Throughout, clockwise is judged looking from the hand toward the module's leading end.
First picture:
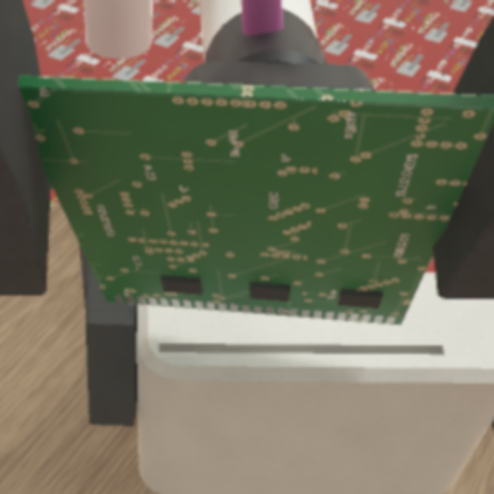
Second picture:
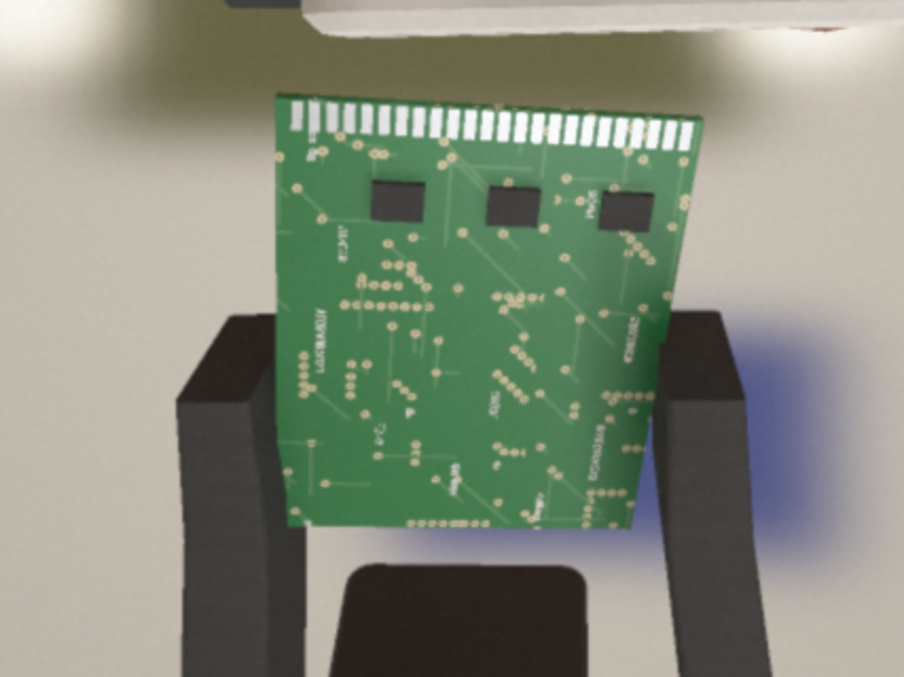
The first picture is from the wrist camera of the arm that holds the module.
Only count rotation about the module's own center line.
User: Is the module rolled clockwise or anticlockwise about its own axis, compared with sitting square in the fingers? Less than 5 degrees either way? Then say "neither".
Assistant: clockwise

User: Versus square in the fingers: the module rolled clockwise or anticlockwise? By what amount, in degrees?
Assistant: clockwise, 7 degrees
